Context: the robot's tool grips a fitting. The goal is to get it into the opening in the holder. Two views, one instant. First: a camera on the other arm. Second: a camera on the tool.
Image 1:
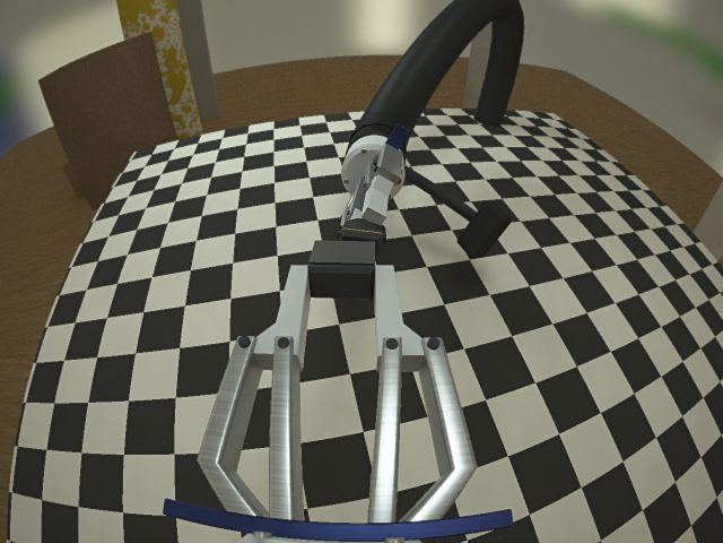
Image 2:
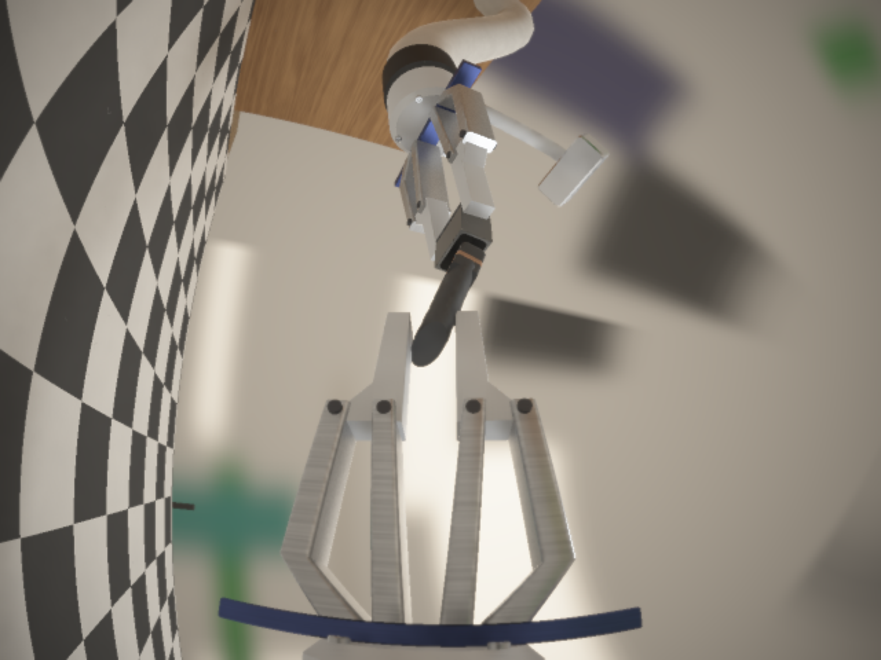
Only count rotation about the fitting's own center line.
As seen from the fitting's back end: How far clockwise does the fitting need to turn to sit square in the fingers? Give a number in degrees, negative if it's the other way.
-24

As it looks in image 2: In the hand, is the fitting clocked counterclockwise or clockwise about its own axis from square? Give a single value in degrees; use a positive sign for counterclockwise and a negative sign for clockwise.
-24
